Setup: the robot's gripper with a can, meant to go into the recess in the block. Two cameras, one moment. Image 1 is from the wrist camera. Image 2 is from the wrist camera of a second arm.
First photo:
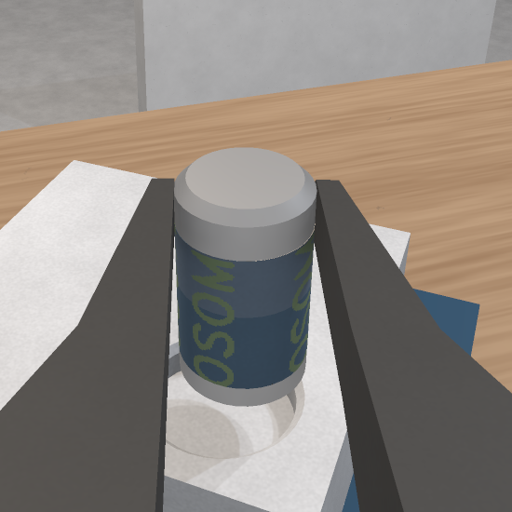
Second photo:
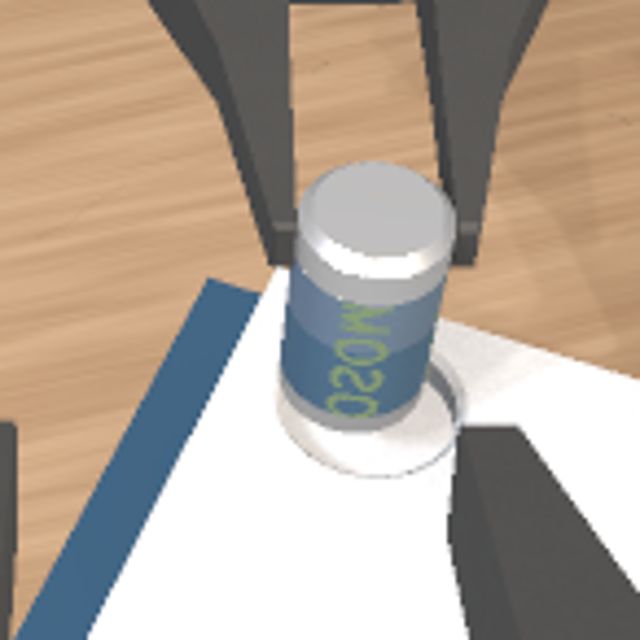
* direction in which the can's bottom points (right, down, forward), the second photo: [-0.02, 0.62, 0.78]
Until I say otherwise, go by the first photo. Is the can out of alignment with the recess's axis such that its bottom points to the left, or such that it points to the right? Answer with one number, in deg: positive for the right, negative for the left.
1
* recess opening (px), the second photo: (370, 400)
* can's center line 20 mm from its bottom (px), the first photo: (243, 282)
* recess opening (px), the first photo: (220, 390)
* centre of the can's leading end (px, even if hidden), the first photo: (242, 367)
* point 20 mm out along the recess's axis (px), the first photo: (222, 309)
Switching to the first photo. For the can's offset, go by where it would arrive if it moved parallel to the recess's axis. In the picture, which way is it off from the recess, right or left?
right
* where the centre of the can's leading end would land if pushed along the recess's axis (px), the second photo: (346, 403)
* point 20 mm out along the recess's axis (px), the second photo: (383, 322)
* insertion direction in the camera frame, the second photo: [0.00, 0.63, 0.78]
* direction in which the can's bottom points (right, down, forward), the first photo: [0.02, 0.87, 0.49]
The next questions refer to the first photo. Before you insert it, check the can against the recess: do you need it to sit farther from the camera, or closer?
Closer
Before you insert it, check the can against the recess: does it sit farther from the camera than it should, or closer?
Farther
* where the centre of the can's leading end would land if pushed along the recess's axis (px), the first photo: (241, 387)
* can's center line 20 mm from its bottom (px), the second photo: (362, 303)
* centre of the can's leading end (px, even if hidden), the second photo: (349, 383)
